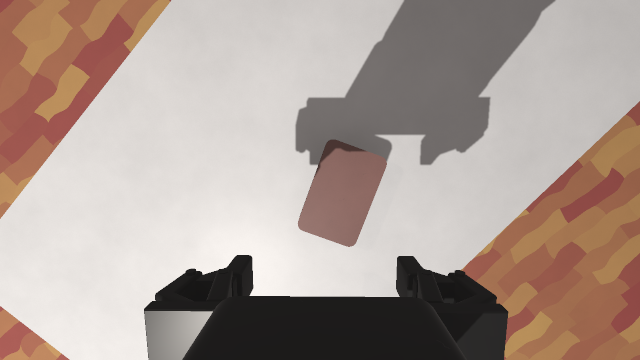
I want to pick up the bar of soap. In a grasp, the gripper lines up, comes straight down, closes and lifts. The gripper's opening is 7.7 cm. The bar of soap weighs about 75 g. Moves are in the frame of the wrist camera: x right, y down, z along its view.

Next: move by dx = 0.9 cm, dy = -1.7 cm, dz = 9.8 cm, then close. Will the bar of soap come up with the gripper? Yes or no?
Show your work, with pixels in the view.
Open fingertips: (289, 217) and (377, 217)
Their height above the table: 0.8 cm
Way in: clear.
The fingers overlap it by 1.6 cm from their tips.
Width at the pads: 5.7 cm
Once gripped, the pads press on it about 10° from head-on.
Weight: about 75 g
Center of mass: (340, 191), 2.5 cm horizontally from the middle of where it's gripped
The pads can hold that.
Answer: Yes
